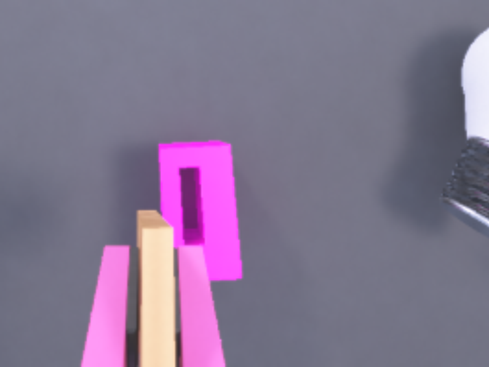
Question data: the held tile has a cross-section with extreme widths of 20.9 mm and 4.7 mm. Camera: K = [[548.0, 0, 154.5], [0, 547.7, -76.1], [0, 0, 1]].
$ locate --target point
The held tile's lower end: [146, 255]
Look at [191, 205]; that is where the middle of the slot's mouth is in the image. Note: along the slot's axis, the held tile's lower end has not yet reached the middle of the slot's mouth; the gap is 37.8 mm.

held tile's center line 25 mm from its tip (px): [148, 267]
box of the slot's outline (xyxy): [179, 166, 204, 245]
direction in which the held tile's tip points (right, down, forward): [-0.04, 0.43, 0.90]
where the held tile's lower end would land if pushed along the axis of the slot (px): [148, 228]

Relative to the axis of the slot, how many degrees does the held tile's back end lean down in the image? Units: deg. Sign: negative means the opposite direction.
-6

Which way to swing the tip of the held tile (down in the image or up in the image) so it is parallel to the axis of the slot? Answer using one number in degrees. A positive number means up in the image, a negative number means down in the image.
6

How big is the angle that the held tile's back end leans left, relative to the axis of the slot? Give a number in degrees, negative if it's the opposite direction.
-2

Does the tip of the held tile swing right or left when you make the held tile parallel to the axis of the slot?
right

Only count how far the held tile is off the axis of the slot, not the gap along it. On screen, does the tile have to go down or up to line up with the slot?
Up

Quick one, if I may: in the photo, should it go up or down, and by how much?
Up, 7 mm
